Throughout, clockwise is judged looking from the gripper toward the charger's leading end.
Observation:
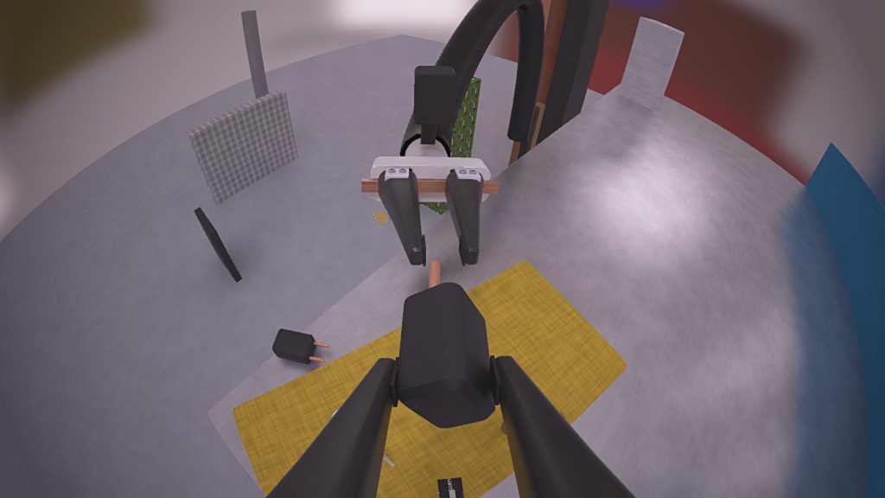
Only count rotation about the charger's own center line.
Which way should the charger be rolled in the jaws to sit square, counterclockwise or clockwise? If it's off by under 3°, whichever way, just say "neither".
clockwise
